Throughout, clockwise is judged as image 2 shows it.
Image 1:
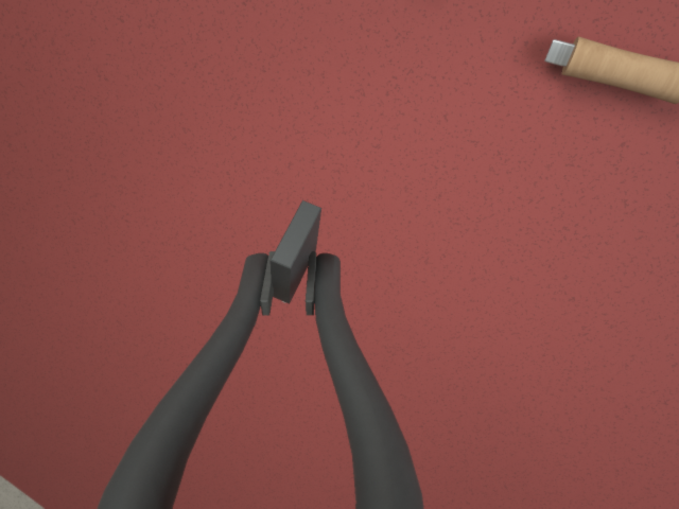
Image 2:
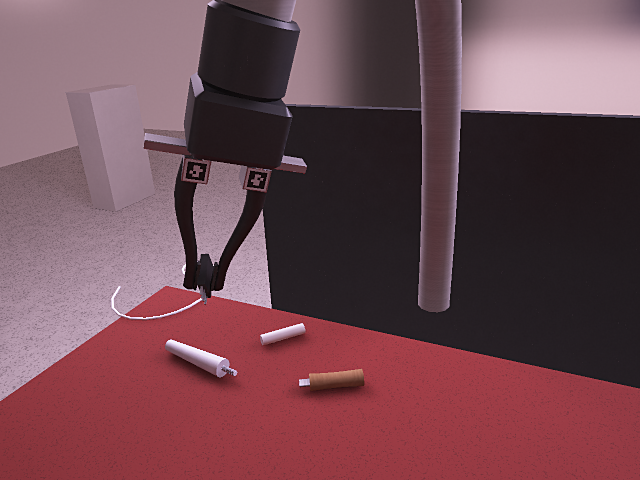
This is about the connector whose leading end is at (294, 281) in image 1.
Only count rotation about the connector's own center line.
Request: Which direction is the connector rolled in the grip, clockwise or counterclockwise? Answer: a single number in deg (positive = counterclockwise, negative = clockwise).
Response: 22
